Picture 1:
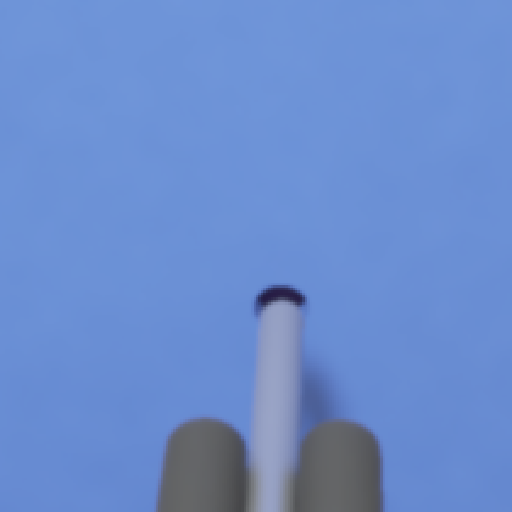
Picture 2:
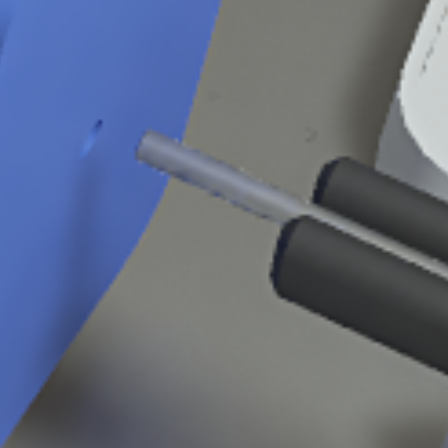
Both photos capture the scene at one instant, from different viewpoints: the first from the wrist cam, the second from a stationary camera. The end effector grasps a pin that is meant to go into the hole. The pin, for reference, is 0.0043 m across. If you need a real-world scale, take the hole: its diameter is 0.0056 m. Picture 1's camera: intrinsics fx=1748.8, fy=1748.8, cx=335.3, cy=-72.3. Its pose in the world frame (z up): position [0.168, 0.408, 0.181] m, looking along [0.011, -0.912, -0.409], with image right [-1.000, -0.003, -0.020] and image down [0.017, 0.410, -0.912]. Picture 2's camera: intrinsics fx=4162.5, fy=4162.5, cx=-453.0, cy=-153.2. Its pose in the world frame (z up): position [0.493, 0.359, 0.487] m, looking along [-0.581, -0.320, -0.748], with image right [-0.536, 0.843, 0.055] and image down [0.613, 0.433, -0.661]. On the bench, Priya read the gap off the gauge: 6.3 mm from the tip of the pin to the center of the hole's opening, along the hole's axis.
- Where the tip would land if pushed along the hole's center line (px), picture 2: [96, 120]
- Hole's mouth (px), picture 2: [91, 139]

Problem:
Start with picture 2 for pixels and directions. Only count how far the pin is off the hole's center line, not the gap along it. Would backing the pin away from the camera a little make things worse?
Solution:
No

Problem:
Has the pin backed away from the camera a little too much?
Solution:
No
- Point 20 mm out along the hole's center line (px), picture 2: [234, 212]
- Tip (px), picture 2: [141, 143]
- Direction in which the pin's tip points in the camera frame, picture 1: [0.00, -0.35, 0.94]
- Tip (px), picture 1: [282, 318]
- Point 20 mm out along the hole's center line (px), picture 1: [273, 444]
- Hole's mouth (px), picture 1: [281, 307]
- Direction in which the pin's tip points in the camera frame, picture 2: [-0.84, -0.39, 0.37]

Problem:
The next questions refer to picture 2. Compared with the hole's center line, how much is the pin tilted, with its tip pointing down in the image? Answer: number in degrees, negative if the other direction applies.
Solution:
2
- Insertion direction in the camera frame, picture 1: [0.00, -0.41, 0.91]
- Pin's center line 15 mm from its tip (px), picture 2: [251, 193]

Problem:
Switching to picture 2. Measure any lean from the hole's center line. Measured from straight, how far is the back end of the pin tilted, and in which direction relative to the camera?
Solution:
3°, toward the camera

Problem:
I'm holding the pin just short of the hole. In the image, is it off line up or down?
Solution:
up

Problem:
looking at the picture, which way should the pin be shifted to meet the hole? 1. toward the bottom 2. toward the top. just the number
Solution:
1
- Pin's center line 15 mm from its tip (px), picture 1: [276, 414]
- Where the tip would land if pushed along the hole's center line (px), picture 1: [284, 279]
